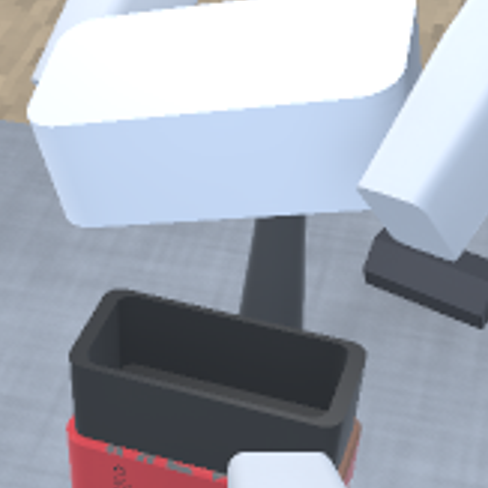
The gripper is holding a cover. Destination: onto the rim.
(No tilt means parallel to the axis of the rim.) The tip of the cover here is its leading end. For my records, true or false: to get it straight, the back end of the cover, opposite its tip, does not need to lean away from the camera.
False

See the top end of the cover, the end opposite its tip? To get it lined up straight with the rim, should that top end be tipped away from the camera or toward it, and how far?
Away from the camera, 3 degrees.

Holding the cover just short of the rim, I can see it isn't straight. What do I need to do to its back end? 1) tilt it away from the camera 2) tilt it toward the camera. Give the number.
1

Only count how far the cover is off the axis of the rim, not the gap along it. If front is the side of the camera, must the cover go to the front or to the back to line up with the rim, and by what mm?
To the front, 5.3 mm.

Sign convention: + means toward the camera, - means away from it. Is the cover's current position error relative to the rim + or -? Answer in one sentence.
The error is -.

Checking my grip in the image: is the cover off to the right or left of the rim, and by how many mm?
Right, 1.8 mm

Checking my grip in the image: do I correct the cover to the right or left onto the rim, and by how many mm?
Left, 1.8 mm

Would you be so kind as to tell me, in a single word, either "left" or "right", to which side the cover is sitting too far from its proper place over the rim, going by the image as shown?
right

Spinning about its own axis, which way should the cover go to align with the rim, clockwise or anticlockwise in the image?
It should go clockwise.

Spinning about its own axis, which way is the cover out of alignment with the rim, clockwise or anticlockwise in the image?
It's out anticlockwise.

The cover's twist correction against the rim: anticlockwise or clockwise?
The twist correction is clockwise.

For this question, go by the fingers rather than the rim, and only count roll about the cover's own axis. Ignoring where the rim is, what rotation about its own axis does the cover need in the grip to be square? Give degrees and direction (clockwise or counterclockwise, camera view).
30° clockwise

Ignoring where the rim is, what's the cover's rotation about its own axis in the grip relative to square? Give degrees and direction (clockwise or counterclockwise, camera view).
30° counterclockwise

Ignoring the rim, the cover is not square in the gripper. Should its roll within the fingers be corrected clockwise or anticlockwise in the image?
Clockwise

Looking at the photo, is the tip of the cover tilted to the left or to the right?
To the right.
